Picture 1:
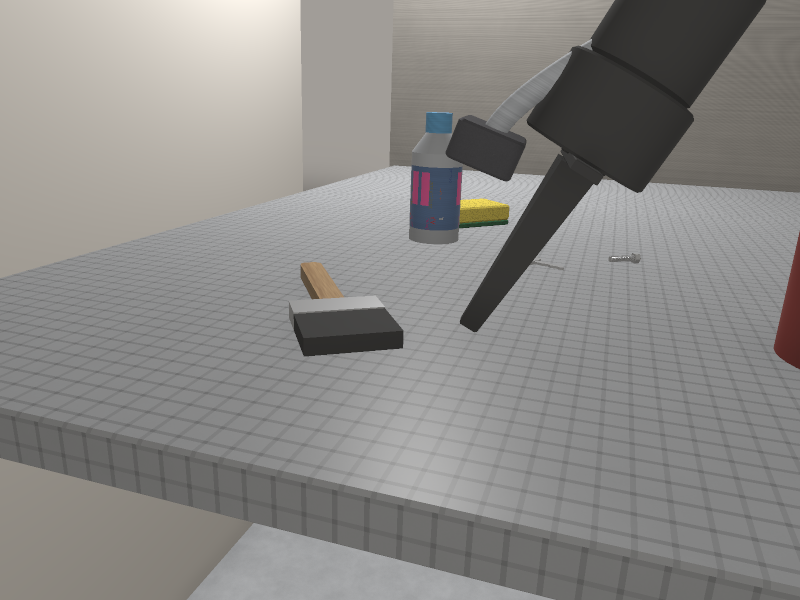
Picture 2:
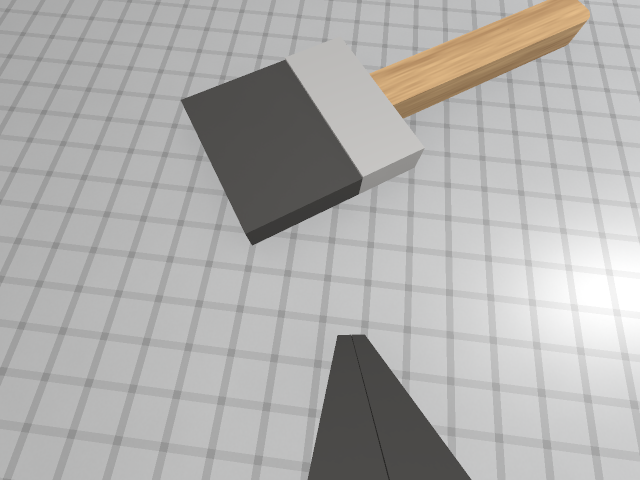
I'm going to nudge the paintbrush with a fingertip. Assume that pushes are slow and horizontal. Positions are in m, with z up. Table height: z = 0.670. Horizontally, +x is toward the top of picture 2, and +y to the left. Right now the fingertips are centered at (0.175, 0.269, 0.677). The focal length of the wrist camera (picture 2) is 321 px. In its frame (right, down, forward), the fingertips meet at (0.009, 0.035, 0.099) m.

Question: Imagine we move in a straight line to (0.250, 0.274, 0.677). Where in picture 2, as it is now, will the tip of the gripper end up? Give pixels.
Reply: (330, 147)

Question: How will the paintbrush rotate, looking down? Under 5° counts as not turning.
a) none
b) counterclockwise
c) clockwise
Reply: c

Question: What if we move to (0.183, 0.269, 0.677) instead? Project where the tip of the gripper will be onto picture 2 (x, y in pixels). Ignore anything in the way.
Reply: (349, 324)
